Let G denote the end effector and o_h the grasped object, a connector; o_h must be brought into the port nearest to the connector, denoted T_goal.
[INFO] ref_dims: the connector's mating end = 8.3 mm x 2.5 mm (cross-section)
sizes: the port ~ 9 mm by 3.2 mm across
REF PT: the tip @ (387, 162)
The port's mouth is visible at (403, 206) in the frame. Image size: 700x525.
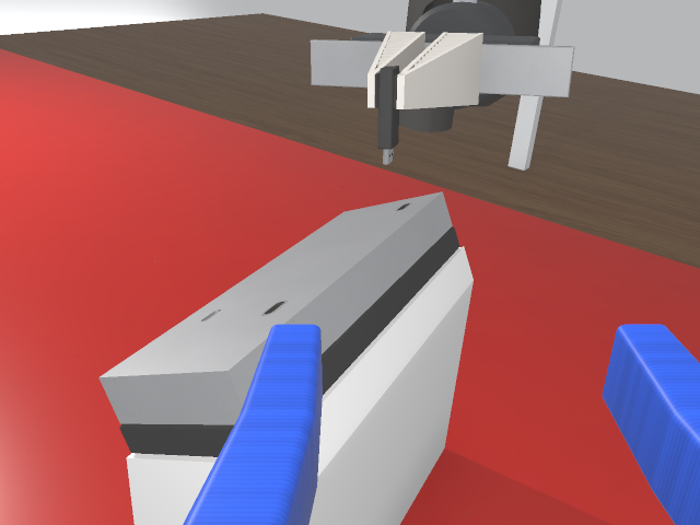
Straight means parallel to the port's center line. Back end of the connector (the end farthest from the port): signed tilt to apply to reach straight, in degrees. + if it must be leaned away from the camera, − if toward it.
7.3°
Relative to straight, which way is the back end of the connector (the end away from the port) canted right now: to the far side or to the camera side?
Camera side
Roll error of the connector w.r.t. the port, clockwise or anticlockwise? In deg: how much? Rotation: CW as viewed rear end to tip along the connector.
anticlockwise, 8.8 deg
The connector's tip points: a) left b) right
a
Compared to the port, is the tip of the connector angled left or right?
Left.
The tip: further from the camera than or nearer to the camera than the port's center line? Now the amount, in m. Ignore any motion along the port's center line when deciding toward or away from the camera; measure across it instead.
Can't tell exactly from this view: probably between 0.0060 m nearer and 0.0040 m further. I'd look again from closer, or from another side.
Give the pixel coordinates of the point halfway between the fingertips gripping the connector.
(385, 91)
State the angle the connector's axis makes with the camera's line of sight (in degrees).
75.7 deg
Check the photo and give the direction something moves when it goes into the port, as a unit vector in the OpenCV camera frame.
[0.31, 0.92, 0.26]
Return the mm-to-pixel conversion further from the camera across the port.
0.5
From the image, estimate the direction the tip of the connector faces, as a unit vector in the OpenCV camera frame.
[0.00, 0.92, 0.39]
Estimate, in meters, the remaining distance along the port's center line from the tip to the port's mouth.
0.0201 m
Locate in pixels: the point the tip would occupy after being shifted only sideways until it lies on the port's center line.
(389, 162)
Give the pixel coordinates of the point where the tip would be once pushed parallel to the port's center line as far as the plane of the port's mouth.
(401, 207)
